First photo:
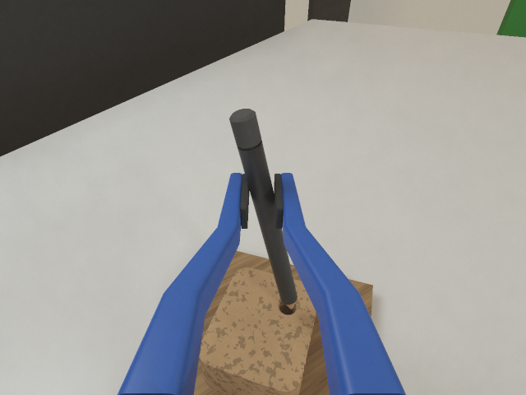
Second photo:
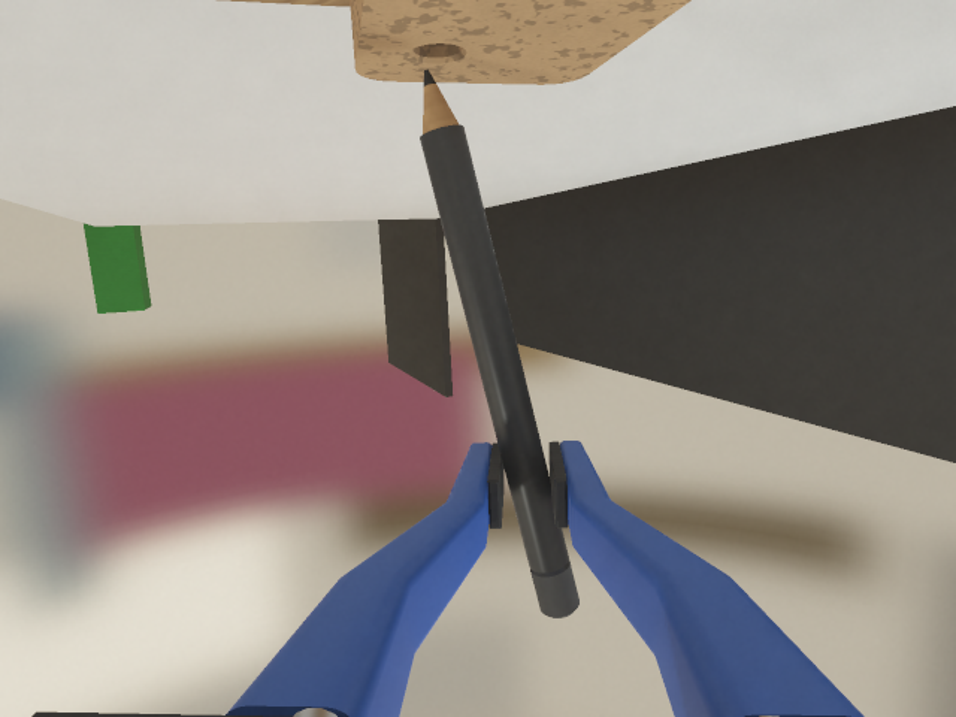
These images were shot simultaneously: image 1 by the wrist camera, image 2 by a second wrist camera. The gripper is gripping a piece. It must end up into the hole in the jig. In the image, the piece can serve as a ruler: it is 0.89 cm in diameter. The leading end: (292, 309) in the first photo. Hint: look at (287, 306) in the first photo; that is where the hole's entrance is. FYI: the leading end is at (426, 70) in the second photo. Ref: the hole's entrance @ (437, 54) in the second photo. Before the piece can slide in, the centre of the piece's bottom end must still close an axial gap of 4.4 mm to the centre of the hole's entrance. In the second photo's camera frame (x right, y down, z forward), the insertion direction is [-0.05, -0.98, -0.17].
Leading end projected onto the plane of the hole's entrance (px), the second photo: (424, 45)
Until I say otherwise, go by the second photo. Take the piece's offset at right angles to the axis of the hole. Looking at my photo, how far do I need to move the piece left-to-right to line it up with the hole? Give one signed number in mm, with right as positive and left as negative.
+2 mm
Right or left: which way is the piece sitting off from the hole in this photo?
left
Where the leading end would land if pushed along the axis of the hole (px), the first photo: (291, 314)
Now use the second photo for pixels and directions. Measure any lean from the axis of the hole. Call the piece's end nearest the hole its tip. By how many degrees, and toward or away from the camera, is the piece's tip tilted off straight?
2 degrees, away from the camera.
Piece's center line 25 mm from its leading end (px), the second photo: (459, 201)
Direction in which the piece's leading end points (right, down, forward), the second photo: [-0.25, -0.96, -0.15]
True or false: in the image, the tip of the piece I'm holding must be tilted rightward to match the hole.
True
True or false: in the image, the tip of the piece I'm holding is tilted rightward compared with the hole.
False
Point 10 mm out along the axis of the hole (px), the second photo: (440, 107)
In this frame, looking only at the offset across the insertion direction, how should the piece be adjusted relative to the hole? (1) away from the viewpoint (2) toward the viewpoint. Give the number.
1
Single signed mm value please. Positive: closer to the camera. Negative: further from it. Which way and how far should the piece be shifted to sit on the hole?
-5
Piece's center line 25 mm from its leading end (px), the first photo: (284, 281)
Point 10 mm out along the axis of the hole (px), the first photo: (288, 295)
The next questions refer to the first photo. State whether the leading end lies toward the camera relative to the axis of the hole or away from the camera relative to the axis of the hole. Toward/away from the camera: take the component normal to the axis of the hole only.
Toward
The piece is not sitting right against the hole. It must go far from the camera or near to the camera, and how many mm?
Far from the camera, by 5 mm.
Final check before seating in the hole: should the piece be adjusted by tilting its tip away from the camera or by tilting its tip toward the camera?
It should be adjusted by tilting its tip 2° toward the camera.
